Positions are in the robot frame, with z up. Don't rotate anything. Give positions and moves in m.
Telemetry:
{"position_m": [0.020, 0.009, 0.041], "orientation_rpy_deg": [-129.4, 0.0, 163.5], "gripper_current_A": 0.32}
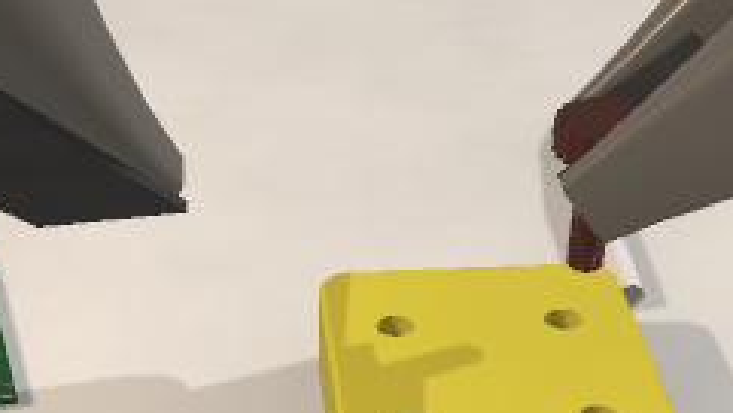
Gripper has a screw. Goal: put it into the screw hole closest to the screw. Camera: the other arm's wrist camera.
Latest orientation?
[-129.4, 0.0, 163.5]
